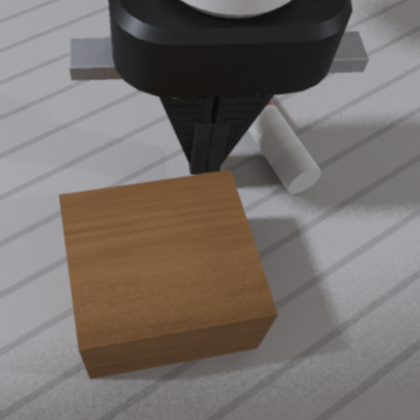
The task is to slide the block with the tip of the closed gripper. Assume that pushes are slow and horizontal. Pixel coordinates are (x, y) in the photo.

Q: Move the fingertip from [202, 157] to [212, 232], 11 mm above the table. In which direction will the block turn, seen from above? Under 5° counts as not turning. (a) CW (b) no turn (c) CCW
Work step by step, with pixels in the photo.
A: In the photo, it goes mostly down.
The center of mass is at [160, 273]. Projected to the push's height, it's at [160, 280].
The push's line passes right of the center of mass.
Pushing down, right of the center of mass, turns it clockwise.
Answer: a
